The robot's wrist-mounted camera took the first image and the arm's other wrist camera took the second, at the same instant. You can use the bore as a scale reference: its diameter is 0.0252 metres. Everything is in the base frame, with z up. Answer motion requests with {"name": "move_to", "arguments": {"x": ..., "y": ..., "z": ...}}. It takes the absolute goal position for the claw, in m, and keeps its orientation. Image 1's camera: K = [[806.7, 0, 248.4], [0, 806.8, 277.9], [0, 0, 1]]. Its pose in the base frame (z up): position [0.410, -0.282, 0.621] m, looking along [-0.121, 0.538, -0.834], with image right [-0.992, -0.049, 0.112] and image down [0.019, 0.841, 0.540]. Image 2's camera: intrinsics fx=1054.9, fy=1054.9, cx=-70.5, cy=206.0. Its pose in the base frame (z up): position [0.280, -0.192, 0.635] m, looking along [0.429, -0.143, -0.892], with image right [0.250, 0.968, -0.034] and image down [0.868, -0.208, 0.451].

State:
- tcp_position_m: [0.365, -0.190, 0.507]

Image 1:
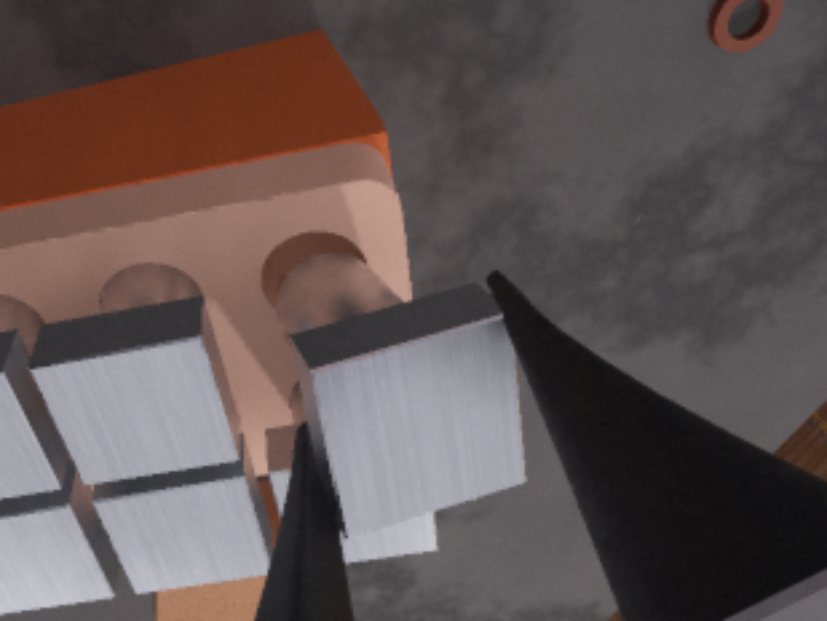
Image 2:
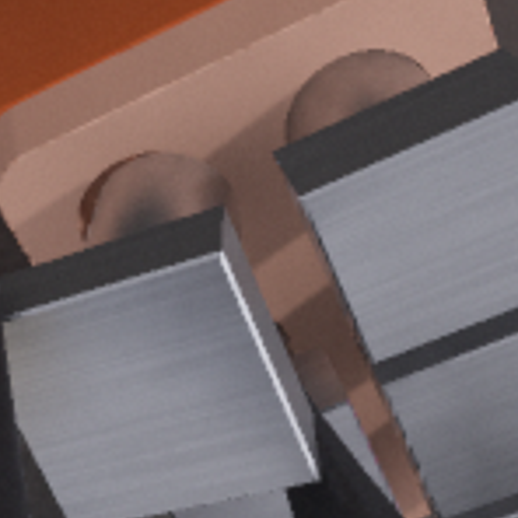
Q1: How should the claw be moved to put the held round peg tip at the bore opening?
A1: {"name": "move_to", "arguments": {"x": 0.367, "y": -0.192, "z": 0.500}}

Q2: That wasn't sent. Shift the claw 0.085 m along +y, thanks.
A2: {"name": "move_to", "arguments": {"x": 0.365, "y": -0.105, "z": 0.507}}
